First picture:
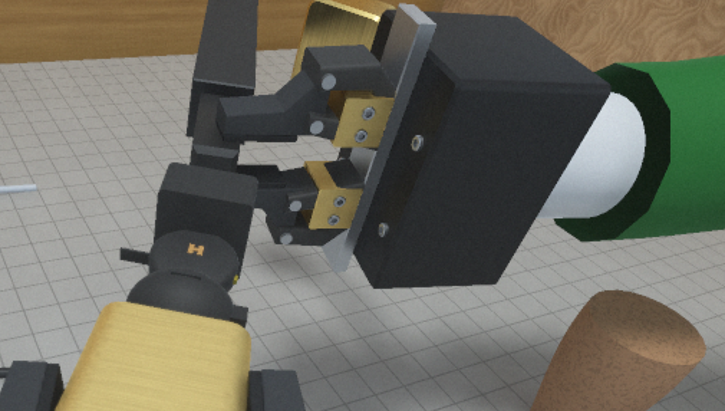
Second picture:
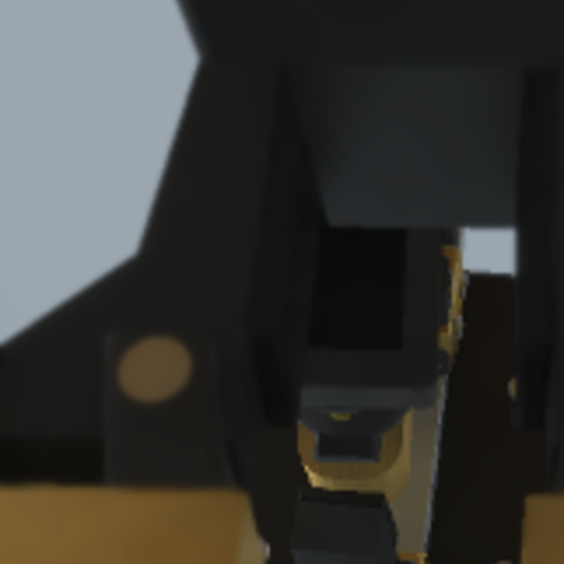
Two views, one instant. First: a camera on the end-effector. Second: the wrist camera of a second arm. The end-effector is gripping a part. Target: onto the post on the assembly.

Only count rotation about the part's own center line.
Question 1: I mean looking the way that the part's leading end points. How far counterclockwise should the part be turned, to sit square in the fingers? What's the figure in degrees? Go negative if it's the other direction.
+5
